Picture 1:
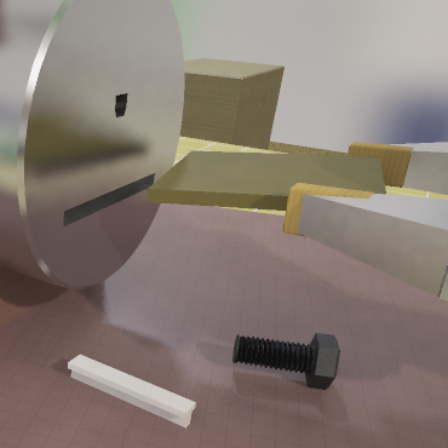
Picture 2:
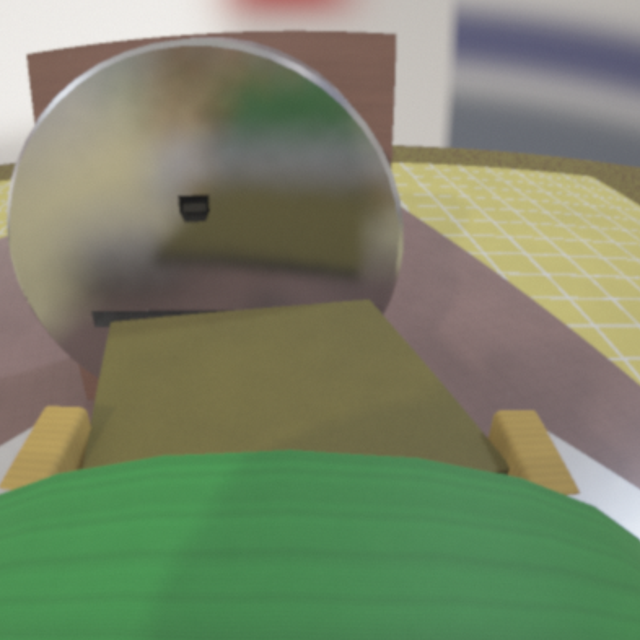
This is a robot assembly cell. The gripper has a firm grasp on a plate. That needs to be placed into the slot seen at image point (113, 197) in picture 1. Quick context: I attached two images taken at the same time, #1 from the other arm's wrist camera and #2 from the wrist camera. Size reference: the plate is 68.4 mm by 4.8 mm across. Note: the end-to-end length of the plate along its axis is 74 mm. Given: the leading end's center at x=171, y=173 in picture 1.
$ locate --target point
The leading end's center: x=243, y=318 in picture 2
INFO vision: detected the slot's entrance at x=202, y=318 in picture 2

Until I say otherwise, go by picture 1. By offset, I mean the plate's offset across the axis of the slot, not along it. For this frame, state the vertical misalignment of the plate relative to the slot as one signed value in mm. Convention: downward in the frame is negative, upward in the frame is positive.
+13 mm

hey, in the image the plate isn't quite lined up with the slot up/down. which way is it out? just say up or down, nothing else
up

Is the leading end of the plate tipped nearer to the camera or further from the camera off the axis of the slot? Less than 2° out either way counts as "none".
nearer

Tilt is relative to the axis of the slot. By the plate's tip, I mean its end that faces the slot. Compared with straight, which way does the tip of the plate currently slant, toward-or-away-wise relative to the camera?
Toward the camera

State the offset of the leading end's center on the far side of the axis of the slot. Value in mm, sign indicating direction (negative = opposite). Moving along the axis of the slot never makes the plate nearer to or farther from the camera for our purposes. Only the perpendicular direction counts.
+10

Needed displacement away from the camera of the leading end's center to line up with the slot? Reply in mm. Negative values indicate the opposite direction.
-10

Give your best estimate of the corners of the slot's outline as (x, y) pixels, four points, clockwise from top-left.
x=64, y=211, x=155, y=172, x=153, y=185, x=63, y=226

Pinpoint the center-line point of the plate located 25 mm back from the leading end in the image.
x=236, y=176

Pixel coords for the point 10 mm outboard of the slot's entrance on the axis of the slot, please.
x=135, y=202

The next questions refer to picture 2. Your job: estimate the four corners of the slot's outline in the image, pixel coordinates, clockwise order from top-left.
x=91, y=311, x=320, y=310, x=319, y=327, x=94, y=327

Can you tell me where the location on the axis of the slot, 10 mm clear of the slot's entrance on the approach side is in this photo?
x=198, y=336

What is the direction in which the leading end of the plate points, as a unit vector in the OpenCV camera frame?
[-0.16, -0.44, 0.88]

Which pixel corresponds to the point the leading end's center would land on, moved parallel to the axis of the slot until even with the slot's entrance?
x=247, y=288

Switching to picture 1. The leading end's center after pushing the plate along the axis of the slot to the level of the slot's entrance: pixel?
x=133, y=165

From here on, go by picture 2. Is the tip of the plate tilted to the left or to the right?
The tip is tilted to the left.

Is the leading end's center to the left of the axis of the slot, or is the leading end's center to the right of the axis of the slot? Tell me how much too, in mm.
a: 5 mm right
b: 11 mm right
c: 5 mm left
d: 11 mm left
b

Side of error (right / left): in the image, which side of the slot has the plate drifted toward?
Right
